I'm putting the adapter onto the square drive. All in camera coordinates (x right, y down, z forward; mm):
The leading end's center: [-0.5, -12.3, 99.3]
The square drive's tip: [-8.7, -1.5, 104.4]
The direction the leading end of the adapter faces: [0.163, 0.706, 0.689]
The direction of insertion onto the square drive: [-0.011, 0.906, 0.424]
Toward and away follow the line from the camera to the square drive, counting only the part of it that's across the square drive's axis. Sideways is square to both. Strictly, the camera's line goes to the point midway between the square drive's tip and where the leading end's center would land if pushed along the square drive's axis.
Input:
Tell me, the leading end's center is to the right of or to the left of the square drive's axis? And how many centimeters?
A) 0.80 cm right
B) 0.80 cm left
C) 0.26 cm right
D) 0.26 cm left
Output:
A
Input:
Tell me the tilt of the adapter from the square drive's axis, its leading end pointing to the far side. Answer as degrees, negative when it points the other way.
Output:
19
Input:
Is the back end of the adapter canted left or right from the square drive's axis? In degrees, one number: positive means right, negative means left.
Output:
-11
